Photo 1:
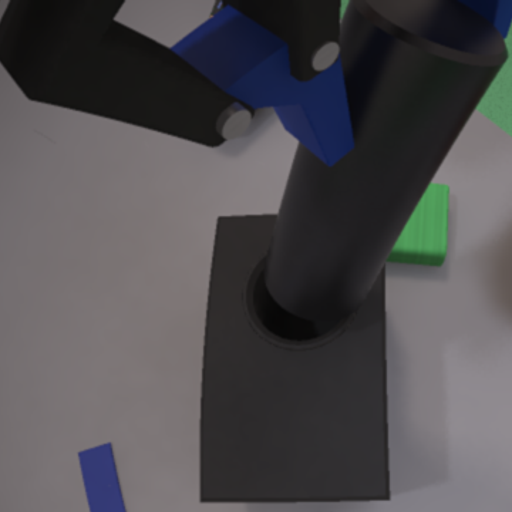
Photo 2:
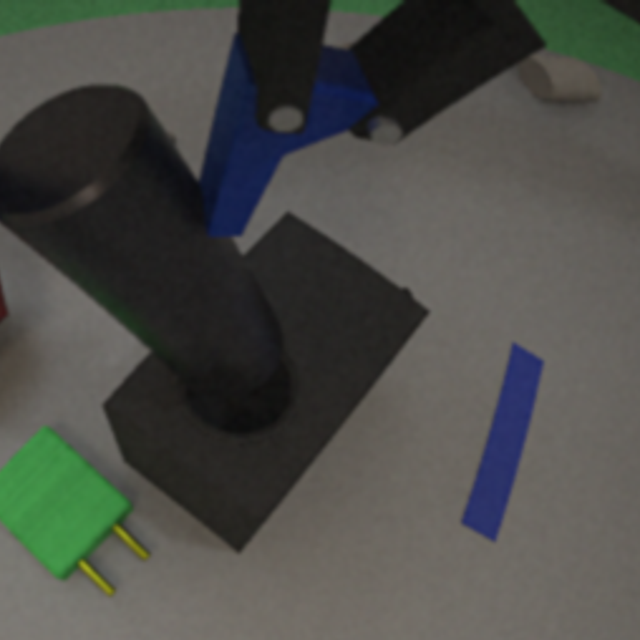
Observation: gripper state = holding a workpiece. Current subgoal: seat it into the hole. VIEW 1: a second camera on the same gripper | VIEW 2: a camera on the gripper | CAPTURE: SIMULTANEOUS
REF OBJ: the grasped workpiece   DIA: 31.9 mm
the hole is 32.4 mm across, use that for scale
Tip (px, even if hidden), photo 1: x=315, y=279
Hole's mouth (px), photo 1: x=300, y=291
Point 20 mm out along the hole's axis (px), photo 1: x=294, y=265
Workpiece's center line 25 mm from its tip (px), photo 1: x=338, y=223
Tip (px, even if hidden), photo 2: x=228, y=347
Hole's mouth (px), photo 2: x=238, y=380
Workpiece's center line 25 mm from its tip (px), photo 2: x=197, y=306
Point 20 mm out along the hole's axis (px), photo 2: x=245, y=351
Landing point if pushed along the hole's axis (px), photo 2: x=226, y=366
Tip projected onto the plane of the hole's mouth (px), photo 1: x=318, y=294
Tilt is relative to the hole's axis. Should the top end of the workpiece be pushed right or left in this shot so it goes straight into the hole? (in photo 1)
Left.
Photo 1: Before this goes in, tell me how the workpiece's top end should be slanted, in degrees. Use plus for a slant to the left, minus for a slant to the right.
+19.1°
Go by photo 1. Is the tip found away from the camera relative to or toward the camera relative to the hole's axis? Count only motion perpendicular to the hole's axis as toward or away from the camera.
Toward
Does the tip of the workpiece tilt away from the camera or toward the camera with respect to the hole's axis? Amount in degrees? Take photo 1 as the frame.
10.3 degrees toward
